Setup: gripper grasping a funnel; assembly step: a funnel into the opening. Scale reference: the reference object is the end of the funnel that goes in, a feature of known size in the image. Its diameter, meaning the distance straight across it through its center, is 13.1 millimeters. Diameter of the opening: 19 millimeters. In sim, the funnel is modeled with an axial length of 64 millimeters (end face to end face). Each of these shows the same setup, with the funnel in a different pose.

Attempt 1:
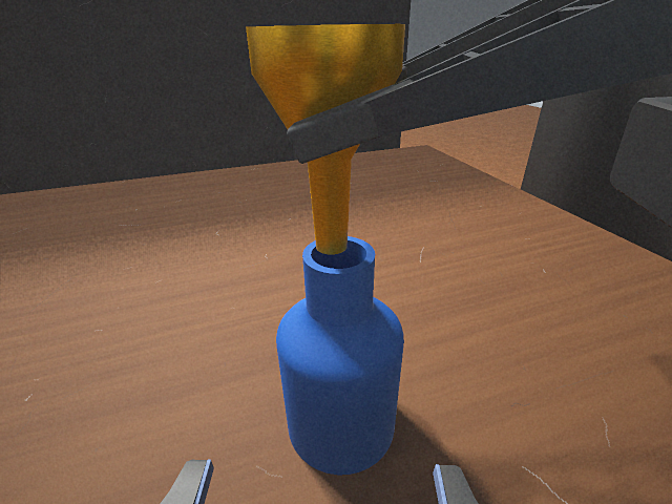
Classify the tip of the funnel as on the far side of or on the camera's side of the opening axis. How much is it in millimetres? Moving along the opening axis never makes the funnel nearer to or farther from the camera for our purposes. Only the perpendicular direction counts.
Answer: far side, 0.3 mm
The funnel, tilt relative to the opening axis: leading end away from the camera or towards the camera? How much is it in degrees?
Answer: 0°
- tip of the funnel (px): (331, 246)
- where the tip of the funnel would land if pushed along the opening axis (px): (331, 252)
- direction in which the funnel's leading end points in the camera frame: [0.02, 0.86, 0.52]

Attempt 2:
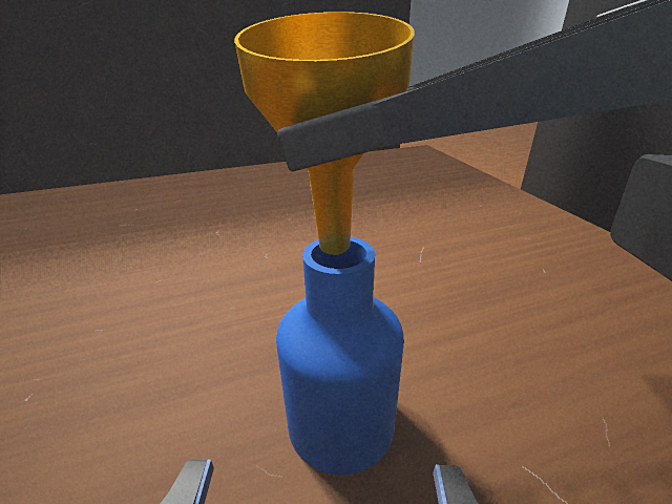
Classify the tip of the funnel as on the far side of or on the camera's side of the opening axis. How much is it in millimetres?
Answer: far side, 1.4 mm
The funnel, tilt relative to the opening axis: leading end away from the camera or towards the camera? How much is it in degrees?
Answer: away, 13°
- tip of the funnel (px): (334, 244)
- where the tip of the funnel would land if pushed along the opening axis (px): (334, 251)
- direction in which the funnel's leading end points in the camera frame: [0.03, 0.72, 0.70]

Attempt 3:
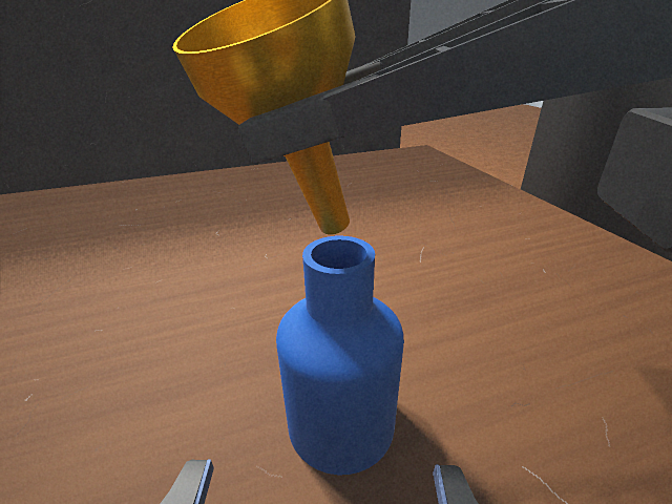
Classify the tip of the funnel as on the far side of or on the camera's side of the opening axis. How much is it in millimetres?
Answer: far side, 4.2 mm
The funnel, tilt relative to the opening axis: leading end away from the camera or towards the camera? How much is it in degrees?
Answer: away, 15°
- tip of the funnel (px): (334, 223)
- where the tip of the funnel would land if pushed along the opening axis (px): (335, 247)
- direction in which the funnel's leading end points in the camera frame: [0.26, 0.66, 0.70]

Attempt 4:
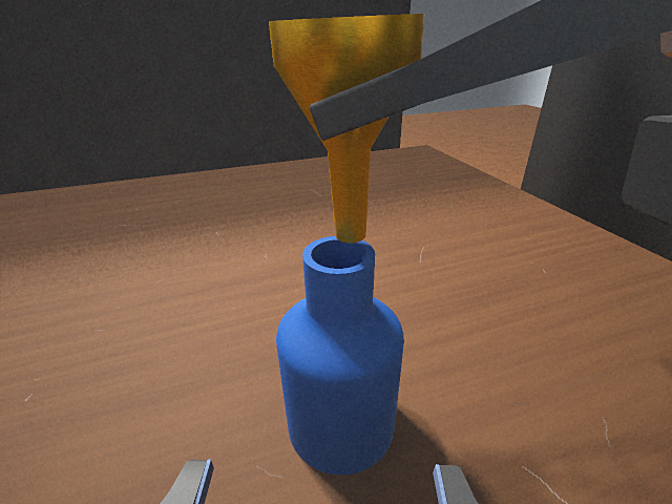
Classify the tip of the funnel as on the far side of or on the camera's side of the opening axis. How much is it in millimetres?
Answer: far side, 4.8 mm
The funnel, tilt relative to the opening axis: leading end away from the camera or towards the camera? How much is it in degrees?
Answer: away, 1°
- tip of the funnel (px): (350, 235)
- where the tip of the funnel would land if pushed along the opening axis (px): (350, 246)
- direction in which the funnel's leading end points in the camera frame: [0.04, 0.85, 0.53]

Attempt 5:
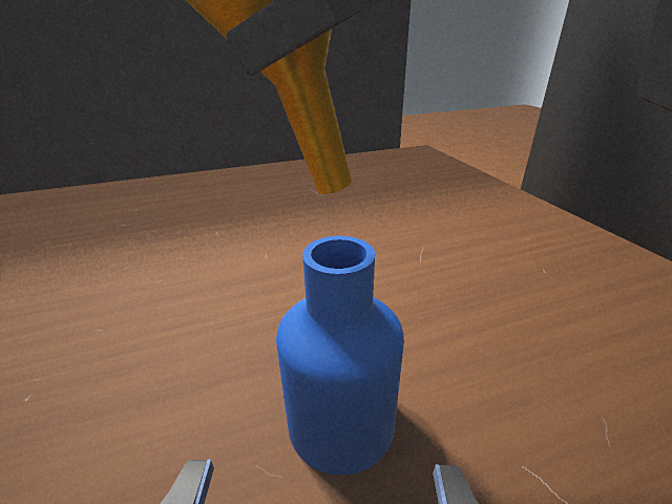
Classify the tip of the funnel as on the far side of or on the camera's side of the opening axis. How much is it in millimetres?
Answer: camera's side, 4.9 mm
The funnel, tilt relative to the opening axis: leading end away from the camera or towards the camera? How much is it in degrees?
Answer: away, 1°
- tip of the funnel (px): (334, 185)
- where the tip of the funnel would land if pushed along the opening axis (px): (335, 261)
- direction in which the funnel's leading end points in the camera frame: [0.29, 0.81, 0.52]

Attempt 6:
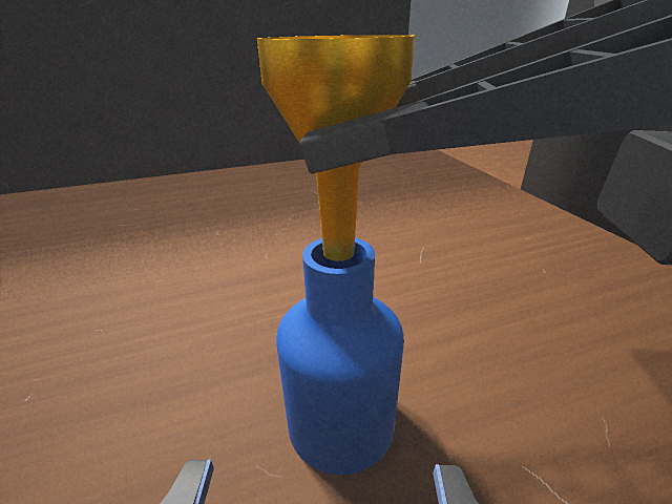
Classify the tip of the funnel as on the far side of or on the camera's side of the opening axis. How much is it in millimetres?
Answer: 0.0 mm
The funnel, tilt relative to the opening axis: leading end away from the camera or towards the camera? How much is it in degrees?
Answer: 0°
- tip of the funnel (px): (338, 252)
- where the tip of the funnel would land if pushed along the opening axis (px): (338, 253)
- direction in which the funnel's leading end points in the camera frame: [0.02, 0.85, 0.52]

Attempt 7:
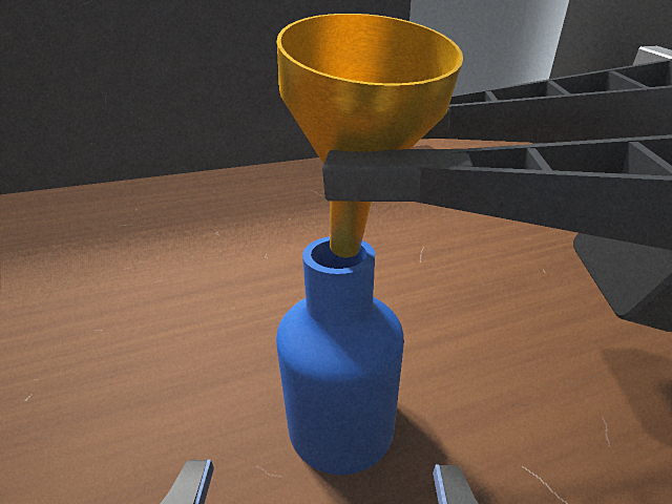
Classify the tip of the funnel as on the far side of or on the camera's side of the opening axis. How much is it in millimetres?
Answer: far side, 1.2 mm
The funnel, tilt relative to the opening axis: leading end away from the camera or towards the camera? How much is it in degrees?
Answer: away, 17°
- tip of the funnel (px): (345, 246)
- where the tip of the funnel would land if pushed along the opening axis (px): (345, 251)
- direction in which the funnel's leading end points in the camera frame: [-0.06, 0.66, 0.75]

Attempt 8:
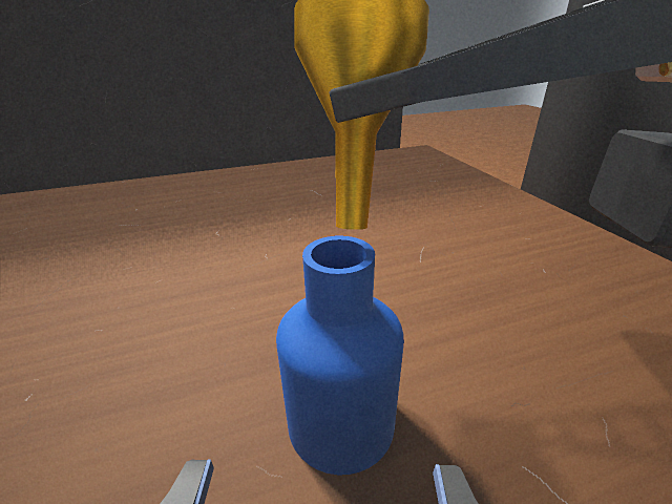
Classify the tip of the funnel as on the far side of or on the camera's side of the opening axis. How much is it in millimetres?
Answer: far side, 3.2 mm
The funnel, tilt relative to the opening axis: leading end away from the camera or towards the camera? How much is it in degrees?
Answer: towards, 17°
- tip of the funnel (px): (351, 226)
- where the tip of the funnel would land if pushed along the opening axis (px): (351, 248)
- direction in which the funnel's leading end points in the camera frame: [-0.03, 0.97, 0.24]
